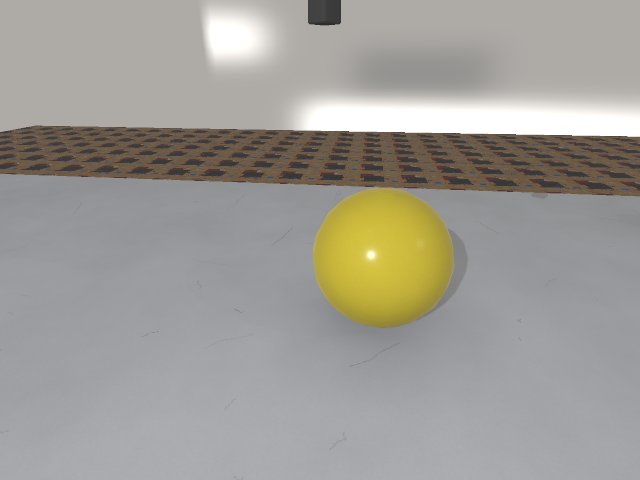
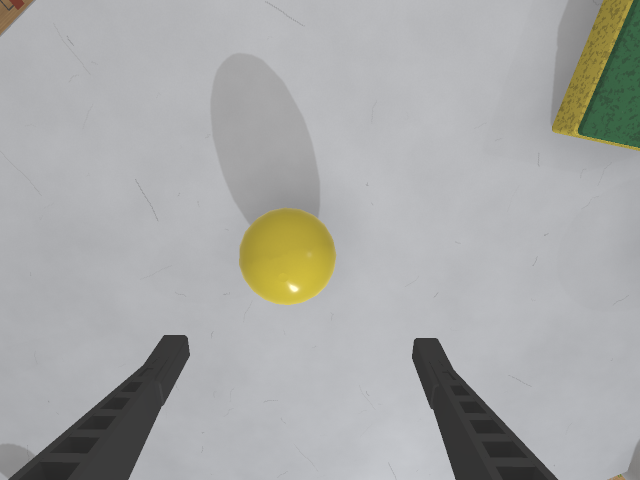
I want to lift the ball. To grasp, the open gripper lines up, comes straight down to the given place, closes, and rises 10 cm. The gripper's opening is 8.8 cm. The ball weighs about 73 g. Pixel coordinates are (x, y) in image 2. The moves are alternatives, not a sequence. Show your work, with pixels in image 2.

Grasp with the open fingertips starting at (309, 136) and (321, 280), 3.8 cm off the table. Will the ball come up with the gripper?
Way in: a finger hits the ball at (313, 291).
Answer: No.

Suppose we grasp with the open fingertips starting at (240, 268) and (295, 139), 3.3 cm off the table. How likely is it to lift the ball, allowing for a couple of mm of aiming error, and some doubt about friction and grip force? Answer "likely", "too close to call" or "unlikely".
Way in: a finger hits the ball at (244, 278).
Answer: unlikely

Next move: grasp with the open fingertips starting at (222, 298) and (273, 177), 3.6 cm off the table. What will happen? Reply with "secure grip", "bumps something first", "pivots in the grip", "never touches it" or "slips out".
Way in: clear.
The fingers overlap it by 1.4 cm from their tips.
They meet a corner or a slope.
That's too steep for friction to hold.
Answer: slips out

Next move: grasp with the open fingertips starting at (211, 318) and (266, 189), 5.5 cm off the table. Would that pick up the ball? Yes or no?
Way in: clear.
Between the pads: nothing. They close 0.5 cm to the side of it.
Answer: No

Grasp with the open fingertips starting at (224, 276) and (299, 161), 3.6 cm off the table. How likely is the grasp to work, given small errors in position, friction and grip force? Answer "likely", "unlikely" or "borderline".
Way in: clear.
The fingers overlap it by 1.5 cm from their tips.
They only catch its edge, so the first finger pushes it aside.
Answer: unlikely
